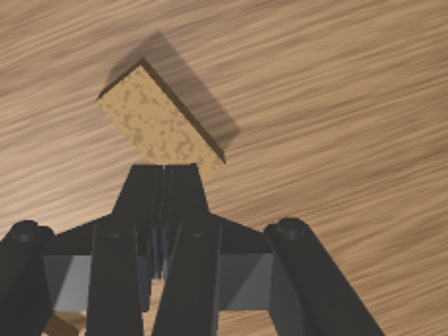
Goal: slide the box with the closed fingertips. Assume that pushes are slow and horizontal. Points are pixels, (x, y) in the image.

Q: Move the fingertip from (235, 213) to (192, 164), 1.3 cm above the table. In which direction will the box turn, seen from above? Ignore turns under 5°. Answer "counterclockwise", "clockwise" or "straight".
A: straight
